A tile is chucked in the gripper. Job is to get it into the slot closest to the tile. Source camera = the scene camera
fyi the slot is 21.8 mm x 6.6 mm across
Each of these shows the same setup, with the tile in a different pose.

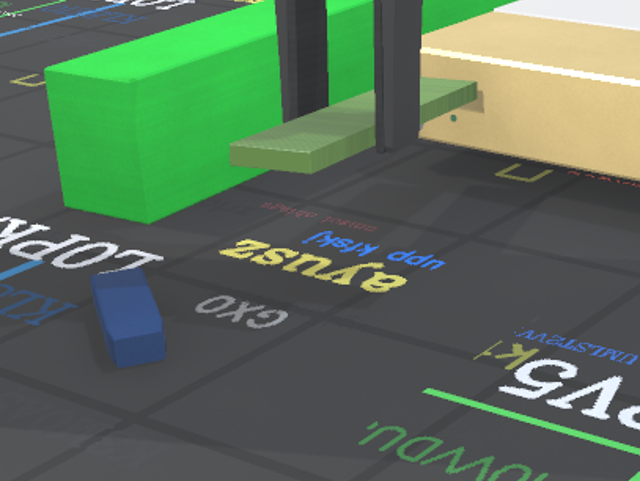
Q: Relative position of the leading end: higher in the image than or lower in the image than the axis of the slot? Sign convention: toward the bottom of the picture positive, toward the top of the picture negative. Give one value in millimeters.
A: -3.4

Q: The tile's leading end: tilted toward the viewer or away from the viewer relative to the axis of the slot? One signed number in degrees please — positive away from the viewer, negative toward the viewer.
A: 17

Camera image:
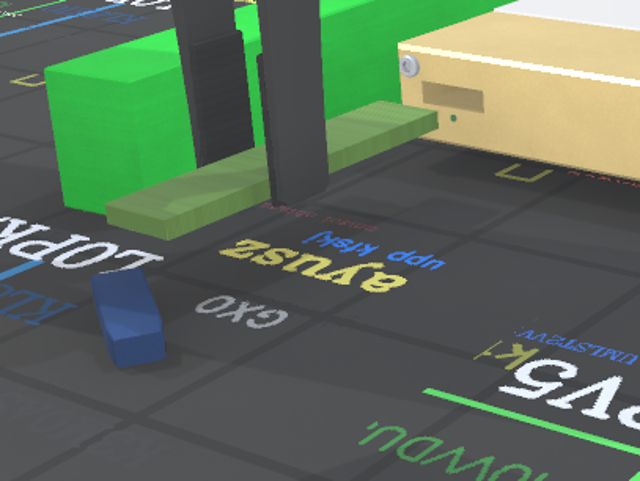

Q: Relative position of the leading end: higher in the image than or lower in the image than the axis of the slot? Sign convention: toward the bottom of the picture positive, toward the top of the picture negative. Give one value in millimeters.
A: 0.0

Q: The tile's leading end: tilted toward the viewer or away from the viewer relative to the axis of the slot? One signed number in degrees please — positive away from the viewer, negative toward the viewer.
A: 0

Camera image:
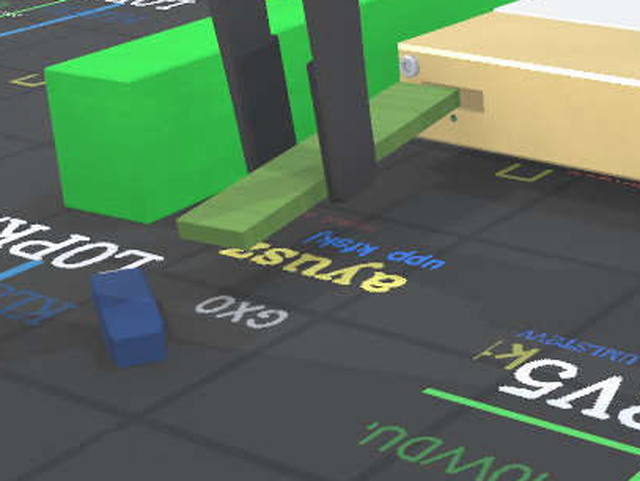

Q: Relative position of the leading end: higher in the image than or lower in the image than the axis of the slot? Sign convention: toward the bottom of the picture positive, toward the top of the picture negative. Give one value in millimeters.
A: -3.3

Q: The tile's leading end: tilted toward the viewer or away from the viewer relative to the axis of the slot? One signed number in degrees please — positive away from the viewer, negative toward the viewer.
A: 3

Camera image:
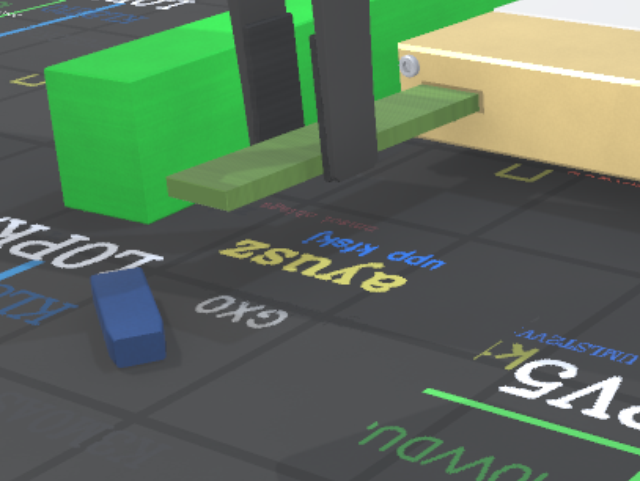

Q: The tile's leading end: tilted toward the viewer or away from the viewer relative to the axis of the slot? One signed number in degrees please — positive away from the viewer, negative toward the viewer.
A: 0

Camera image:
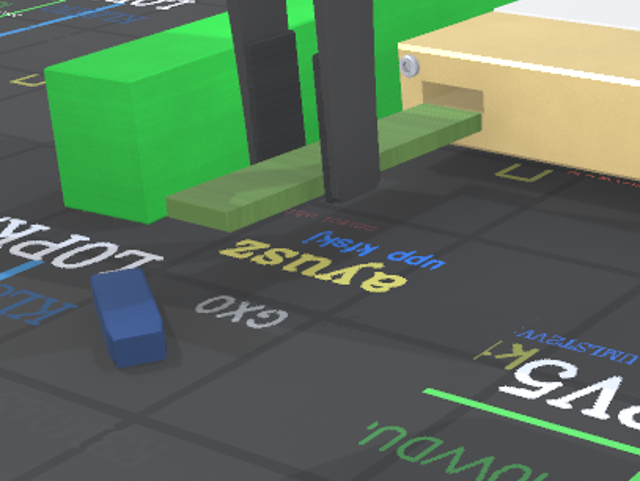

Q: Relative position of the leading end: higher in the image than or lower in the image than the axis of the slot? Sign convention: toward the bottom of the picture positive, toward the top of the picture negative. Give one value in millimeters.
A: 5.0

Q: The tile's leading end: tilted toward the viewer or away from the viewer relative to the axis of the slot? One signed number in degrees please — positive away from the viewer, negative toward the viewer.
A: 1

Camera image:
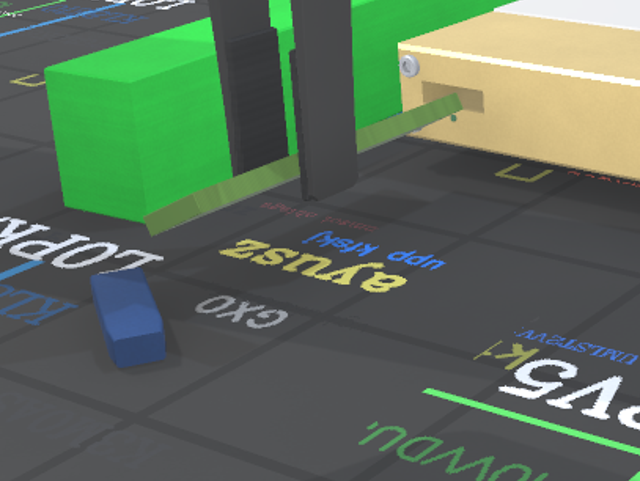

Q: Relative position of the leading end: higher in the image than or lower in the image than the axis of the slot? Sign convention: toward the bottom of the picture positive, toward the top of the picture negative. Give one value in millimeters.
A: 2.1

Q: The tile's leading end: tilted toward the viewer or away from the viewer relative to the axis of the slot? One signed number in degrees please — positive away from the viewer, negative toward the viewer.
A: 1

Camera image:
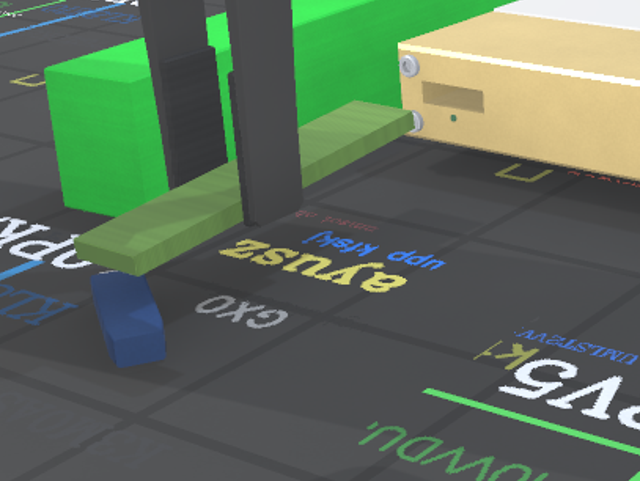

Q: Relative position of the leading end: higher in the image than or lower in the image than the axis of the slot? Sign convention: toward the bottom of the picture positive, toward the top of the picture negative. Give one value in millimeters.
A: -2.4

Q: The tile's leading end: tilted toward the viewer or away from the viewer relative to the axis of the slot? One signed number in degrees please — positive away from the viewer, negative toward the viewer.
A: -2

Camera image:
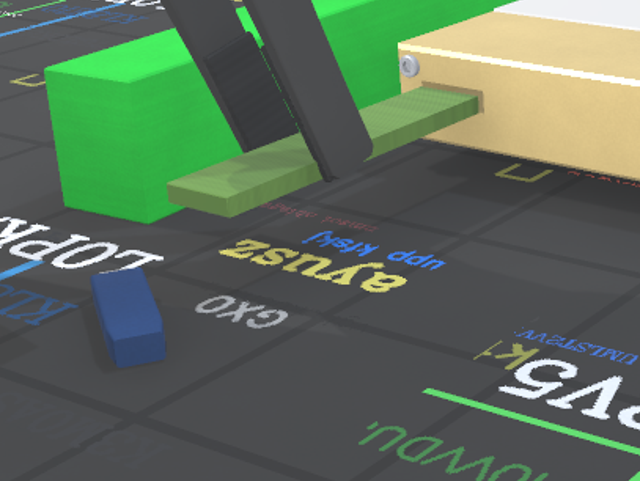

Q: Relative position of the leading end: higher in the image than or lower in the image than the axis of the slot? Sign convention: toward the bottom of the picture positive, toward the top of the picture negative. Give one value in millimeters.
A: 0.4

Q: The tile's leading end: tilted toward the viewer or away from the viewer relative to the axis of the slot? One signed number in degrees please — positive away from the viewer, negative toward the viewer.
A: 0
